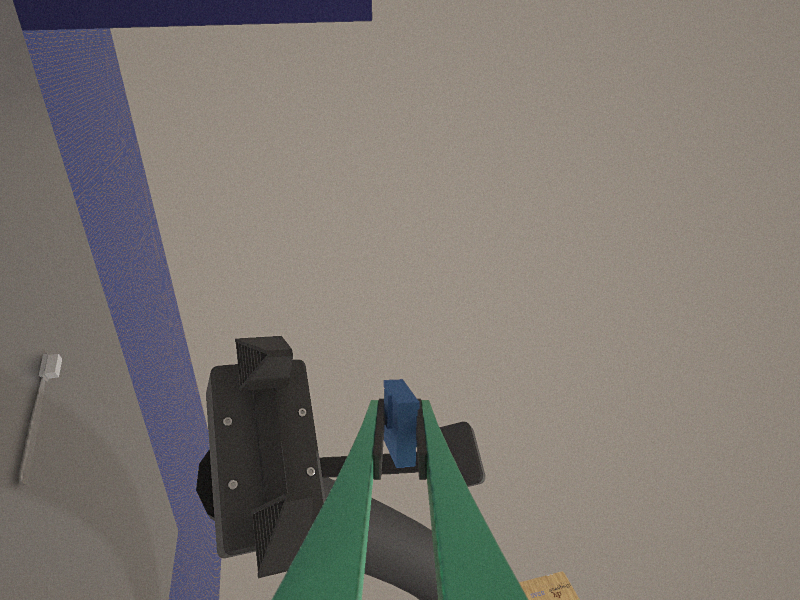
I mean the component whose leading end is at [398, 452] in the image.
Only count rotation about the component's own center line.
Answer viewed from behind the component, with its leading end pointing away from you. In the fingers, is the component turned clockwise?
no

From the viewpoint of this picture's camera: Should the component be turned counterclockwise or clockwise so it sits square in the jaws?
clockwise

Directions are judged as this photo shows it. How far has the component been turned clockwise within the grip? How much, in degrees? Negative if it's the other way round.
-13
